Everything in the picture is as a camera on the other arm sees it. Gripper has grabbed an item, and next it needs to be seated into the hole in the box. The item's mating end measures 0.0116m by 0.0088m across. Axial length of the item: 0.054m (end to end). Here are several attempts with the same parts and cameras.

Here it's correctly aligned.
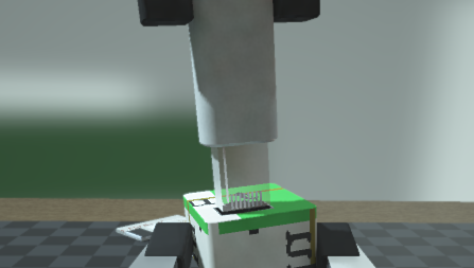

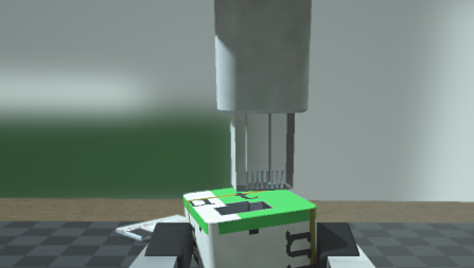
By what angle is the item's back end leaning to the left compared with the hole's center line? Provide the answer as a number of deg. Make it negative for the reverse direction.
-3
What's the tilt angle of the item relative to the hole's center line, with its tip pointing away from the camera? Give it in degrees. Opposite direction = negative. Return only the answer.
0
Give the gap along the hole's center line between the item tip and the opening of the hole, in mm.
7.6 mm

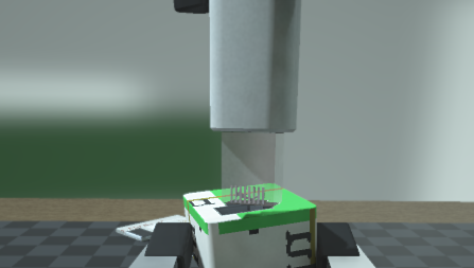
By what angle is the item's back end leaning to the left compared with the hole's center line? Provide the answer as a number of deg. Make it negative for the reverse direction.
-5
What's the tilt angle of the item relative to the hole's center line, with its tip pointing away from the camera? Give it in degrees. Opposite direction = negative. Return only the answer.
-5
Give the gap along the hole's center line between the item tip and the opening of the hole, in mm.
3.5 mm

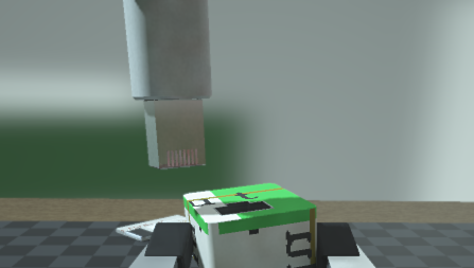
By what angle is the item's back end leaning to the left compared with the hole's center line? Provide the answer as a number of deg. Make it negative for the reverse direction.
-3
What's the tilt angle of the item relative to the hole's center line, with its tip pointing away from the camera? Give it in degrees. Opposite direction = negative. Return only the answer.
-2
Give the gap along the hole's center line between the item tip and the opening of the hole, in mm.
10.5 mm

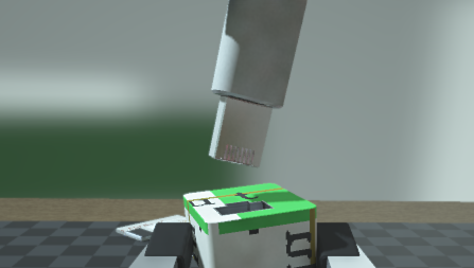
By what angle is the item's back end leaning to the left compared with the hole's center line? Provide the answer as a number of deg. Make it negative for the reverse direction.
-16
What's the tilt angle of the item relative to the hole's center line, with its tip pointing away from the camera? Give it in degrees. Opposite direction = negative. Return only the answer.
-5
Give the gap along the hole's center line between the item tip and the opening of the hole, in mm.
9.4 mm
